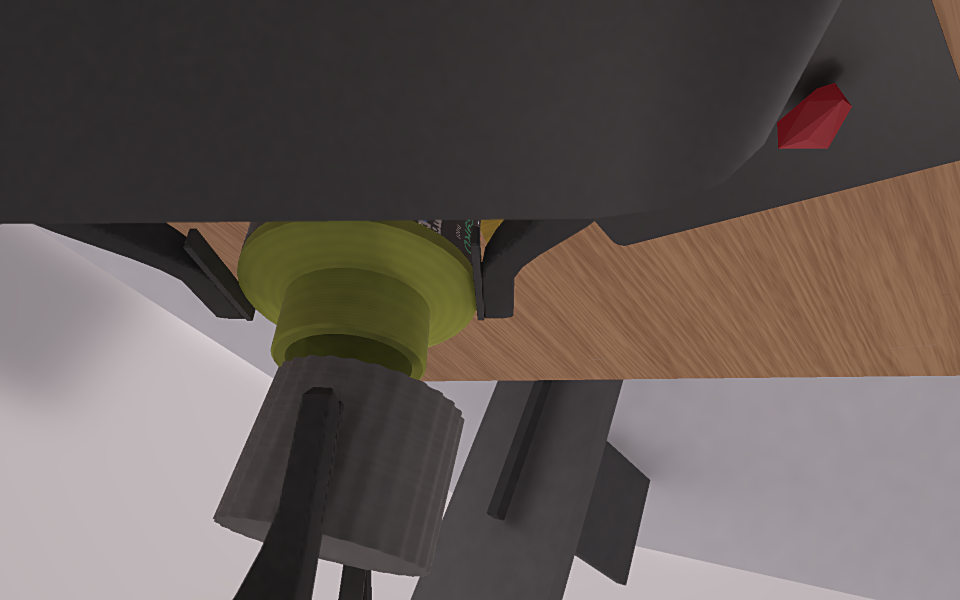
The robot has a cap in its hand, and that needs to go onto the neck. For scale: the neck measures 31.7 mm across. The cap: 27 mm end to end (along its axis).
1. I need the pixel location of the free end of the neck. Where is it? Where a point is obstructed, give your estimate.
(349, 365)

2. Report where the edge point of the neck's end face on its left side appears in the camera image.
(273, 355)

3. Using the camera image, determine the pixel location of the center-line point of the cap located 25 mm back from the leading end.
(327, 537)

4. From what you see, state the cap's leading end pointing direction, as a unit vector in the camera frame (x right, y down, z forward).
[0.20, -0.83, 0.53]

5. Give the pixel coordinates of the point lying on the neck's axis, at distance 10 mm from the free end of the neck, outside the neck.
(341, 410)

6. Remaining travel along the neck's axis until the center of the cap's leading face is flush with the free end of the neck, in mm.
9 mm

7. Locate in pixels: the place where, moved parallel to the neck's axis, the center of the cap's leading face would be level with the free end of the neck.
(377, 358)

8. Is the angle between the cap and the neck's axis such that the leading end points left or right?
right

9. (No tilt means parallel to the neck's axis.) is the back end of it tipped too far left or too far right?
left

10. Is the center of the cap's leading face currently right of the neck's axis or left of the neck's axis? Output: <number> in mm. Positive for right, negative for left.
5

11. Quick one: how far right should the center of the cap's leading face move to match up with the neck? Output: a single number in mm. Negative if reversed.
-5

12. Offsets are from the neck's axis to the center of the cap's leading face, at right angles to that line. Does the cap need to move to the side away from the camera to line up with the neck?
Yes

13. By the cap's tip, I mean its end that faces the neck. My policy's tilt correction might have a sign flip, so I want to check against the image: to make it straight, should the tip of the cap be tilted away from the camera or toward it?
The tip should be tilted away from the camera.

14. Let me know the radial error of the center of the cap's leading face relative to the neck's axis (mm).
7 mm
